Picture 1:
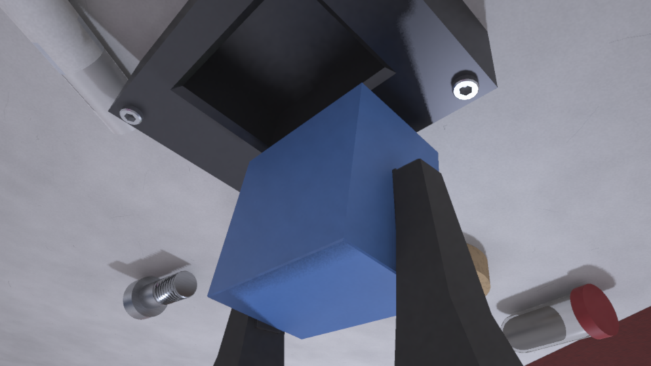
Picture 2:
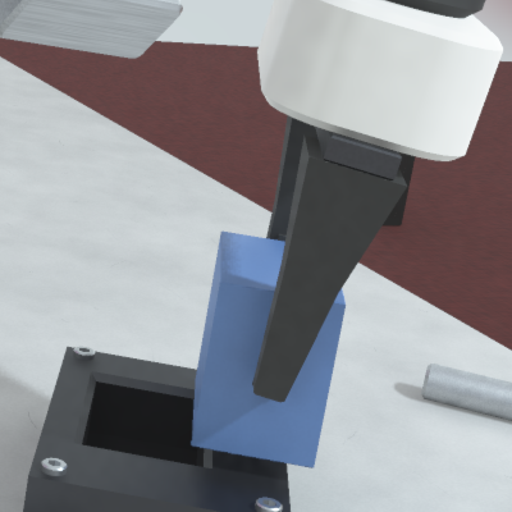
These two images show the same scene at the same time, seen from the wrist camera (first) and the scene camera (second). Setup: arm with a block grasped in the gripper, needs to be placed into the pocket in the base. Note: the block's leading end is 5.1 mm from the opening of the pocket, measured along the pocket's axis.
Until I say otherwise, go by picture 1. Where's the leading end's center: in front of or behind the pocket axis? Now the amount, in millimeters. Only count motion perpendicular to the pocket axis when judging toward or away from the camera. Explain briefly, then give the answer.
Picture 1: leading end at [339, 156], pocket at [276, 81]
Picture 2: leading end at [251, 421], pocket at [147, 416]
Let g be the gap along the axis, d the offset away from picture 1's camera, and s the offset to the right in picture 1
s ≈ 20.9 mm
In picture 1 it looks 14.0 mm out along the axis: 0.65 g + 0.75 d - 0.1 s = 14.0
In picture 2 it looks 3.7 mm out along the axis: 0.92 g - 0.32 d + 0.22 s = 3.7
Solving: g = 5.0 mm, d = 17.1 mm
Answer: Behind, 17.1 mm
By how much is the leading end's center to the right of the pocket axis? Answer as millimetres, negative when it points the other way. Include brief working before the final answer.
Leading end at [339, 156], pocket at [276, 81]
Gap along the axis ≈ 5.1 mm
Pushed straight in, it lands at [341, 143]
Its miss has a component of 75.9 px to the right
Scale that way ≈ 3.63 px/mm
Offset = 75.9 / 3.63 = 20.9 mm
Answer: 20.9
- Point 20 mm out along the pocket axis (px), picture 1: [259, 136]
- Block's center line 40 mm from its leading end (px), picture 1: [320, 284]
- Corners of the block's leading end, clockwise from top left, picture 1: [249, 160], [362, 81], [438, 151], [322, 209]
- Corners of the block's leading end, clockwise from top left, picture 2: [195, 379], [305, 398], [313, 469], [191, 446]
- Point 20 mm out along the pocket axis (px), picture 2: [159, 347]
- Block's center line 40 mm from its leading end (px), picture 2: [277, 278]
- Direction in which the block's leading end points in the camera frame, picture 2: [-0.13, 0.96, 0.24]
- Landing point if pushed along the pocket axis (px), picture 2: [247, 439]
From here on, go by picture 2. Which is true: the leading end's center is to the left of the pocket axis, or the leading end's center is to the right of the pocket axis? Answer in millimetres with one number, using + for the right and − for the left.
27.0
